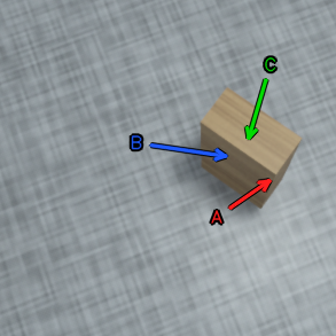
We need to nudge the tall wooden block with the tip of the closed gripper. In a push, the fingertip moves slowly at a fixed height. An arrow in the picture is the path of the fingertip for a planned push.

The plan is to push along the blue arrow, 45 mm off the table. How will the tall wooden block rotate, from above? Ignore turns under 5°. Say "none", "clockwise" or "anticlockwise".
none
